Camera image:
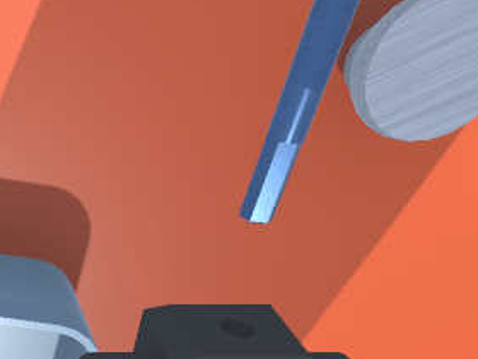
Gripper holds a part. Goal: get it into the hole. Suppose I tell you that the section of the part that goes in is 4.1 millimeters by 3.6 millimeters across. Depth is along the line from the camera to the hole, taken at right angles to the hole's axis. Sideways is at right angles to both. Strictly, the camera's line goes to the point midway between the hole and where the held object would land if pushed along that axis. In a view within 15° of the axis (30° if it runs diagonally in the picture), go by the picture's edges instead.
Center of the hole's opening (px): x=238, y=327
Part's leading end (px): x=255, y=218
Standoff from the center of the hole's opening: 12 mm
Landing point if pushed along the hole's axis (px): x=227, y=298
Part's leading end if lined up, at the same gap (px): x=269, y=243
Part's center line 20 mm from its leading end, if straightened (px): x=315, y=44
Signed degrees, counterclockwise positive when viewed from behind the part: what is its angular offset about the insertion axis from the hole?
+17.5
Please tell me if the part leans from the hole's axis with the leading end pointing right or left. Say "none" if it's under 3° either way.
none
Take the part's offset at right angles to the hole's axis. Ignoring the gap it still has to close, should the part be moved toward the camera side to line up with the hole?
Yes
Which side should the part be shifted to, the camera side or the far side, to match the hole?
The camera side, 7 mm.
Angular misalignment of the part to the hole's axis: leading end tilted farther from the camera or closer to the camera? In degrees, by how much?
Closer, 2.3°
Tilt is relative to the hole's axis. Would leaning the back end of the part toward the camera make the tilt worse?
No
